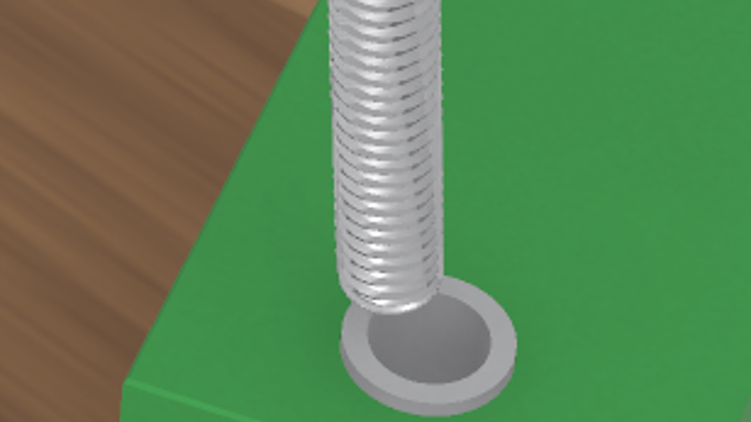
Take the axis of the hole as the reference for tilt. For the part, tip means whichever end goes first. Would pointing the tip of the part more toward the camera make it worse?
No
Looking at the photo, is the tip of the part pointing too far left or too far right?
It's pointing too far right.
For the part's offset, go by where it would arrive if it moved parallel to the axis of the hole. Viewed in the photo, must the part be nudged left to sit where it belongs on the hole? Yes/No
No
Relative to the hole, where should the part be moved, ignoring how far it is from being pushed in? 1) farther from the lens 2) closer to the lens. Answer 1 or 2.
2
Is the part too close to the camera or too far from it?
Too far
